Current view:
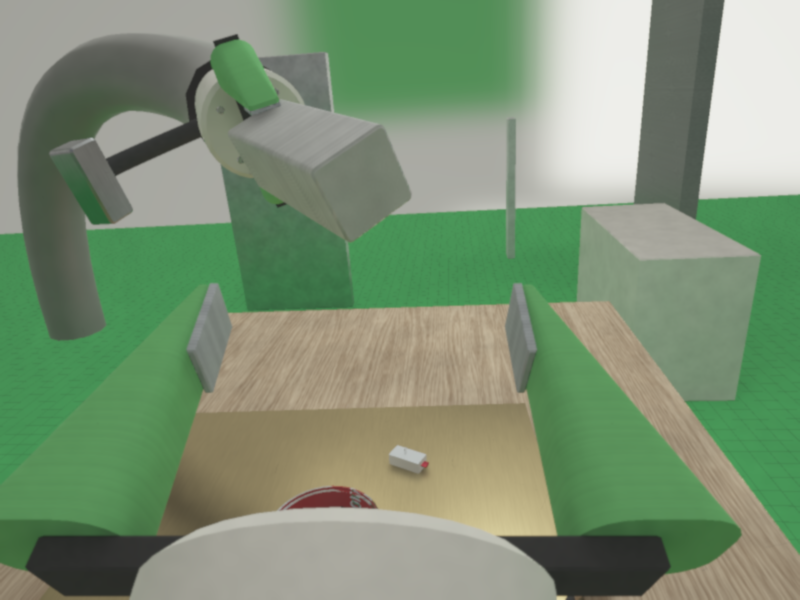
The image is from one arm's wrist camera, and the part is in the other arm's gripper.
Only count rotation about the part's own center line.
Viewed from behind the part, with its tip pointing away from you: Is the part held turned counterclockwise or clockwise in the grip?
Clockwise
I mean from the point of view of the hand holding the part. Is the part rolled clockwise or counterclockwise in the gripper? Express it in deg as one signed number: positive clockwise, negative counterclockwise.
11
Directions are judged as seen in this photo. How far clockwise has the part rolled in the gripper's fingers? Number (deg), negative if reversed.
-11
